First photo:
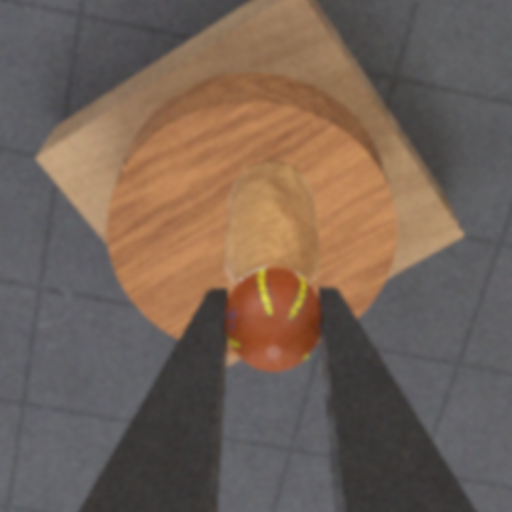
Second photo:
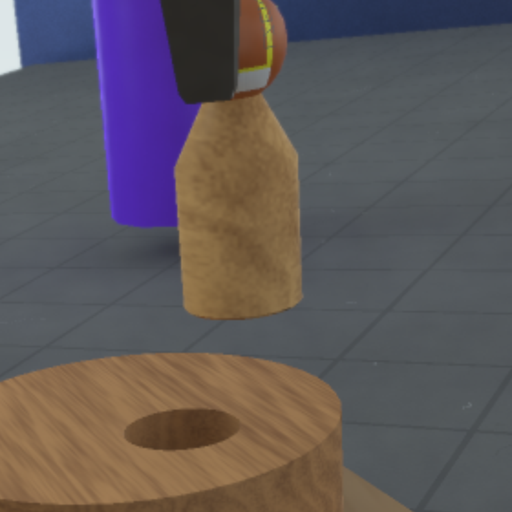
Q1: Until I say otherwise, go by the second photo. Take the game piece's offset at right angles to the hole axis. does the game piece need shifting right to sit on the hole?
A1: no
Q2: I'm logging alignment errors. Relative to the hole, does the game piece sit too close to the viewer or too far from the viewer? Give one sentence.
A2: It sits too close to the viewer.
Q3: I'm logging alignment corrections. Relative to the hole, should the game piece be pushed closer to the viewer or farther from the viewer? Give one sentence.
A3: It should be pushed farther from the viewer.
